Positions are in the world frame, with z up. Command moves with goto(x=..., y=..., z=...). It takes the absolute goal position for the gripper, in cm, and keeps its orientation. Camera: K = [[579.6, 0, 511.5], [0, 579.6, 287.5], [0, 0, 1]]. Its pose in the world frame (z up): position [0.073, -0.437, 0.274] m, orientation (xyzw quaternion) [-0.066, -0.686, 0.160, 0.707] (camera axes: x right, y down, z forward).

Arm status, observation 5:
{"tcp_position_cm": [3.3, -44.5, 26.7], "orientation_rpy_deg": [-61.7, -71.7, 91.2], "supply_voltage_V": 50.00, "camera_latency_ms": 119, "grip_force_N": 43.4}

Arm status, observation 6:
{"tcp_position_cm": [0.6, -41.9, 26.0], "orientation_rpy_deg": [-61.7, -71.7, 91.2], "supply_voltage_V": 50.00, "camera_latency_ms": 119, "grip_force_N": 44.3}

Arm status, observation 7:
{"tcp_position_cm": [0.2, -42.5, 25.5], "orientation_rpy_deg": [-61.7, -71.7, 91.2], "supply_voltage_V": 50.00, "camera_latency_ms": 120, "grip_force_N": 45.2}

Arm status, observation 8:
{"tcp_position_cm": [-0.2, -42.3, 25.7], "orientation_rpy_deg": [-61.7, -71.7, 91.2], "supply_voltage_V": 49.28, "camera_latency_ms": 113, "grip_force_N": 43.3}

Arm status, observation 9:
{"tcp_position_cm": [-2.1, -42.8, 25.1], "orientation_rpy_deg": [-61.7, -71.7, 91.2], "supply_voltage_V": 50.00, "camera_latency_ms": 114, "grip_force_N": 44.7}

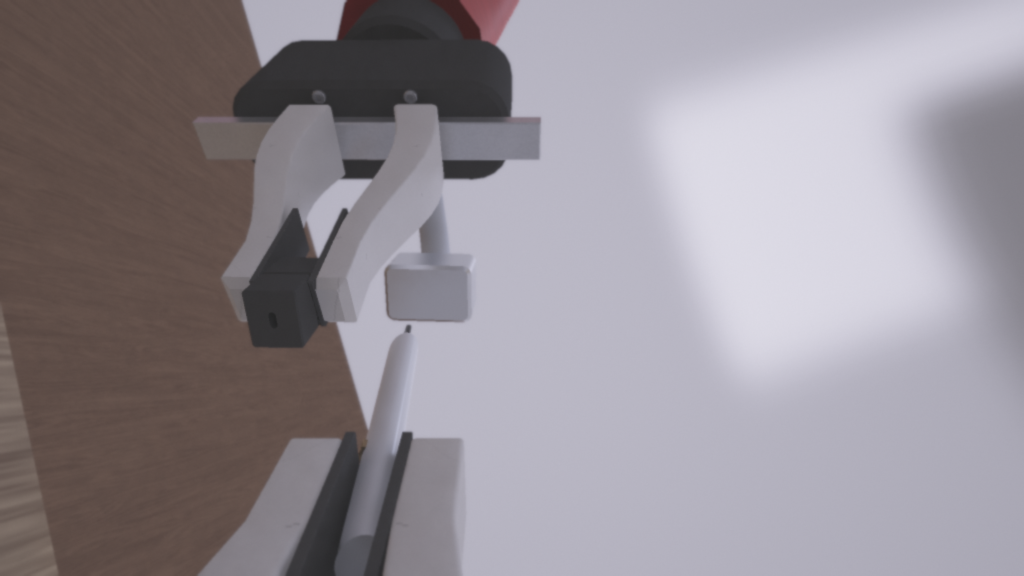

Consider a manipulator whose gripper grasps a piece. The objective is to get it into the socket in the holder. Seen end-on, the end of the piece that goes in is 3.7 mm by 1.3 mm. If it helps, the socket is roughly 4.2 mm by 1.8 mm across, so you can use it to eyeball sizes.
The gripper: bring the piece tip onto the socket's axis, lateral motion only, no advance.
goto(x=-2.3, y=-43.8, z=21.9)
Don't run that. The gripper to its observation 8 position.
goto(x=-0.2, y=-42.3, z=25.7)
